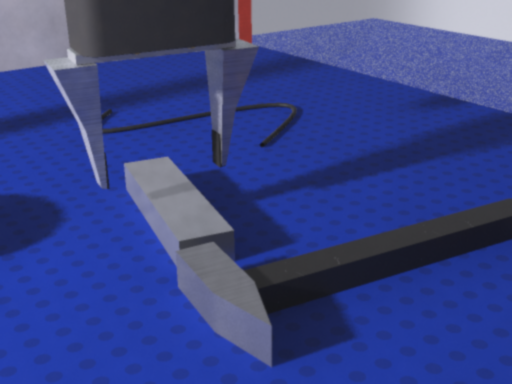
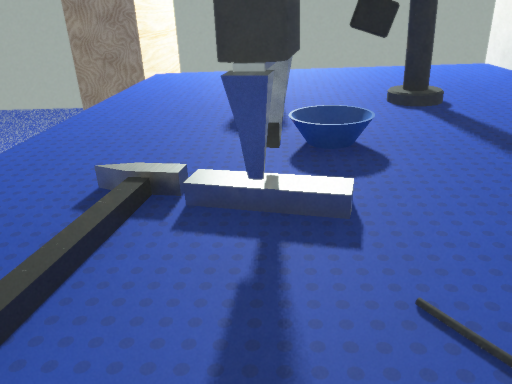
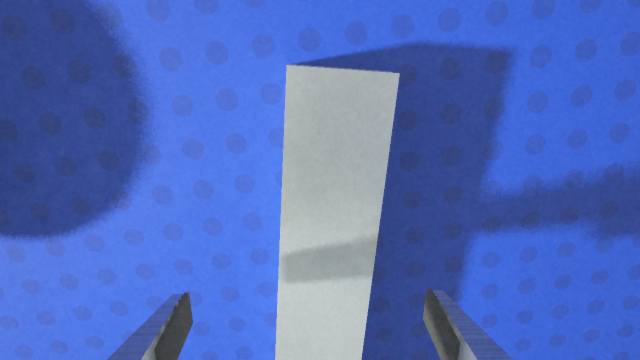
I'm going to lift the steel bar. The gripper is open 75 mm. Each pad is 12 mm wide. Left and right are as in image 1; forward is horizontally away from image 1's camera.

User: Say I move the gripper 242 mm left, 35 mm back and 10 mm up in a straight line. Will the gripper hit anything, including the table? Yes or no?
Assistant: No
